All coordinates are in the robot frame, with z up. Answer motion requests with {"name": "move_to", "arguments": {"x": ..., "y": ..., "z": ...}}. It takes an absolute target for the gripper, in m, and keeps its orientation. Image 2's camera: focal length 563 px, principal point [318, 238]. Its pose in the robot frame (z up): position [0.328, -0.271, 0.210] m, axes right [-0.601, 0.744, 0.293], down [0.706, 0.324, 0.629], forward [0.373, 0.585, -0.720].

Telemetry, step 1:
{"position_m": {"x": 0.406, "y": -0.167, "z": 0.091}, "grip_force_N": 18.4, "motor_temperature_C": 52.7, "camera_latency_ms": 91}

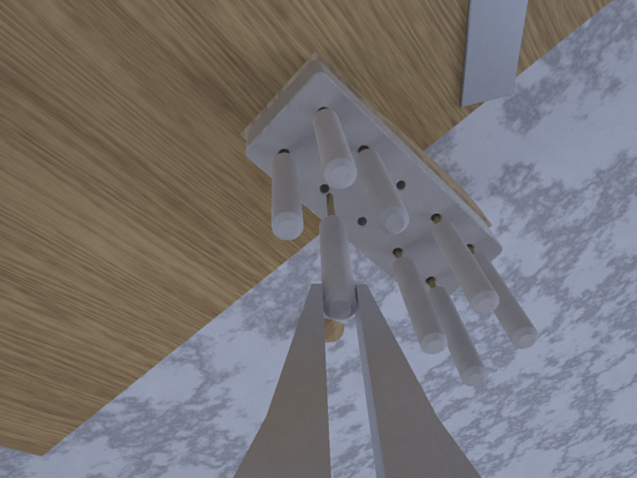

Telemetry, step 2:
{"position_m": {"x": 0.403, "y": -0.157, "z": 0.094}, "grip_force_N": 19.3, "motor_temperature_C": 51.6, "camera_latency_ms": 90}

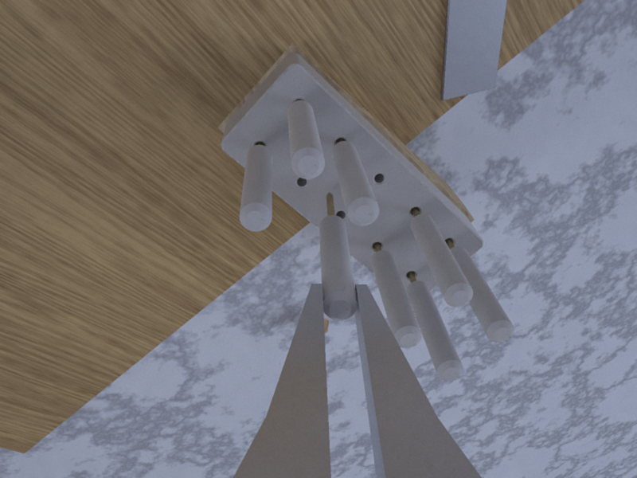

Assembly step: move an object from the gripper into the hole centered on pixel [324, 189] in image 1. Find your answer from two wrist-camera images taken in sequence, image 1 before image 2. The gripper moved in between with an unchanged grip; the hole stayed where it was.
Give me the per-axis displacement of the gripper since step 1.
{"x": -0.003, "y": 0.010, "z": 0.003}
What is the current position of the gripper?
{"x": 0.403, "y": -0.157, "z": 0.094}
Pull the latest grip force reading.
19.3 N
